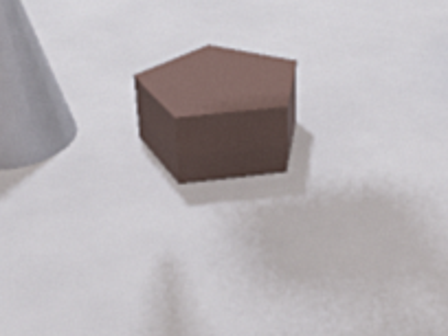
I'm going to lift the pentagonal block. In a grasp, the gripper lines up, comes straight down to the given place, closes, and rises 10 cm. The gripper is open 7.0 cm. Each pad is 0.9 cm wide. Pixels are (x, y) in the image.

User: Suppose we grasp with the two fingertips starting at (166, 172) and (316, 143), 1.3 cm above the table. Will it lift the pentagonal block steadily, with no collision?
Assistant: No
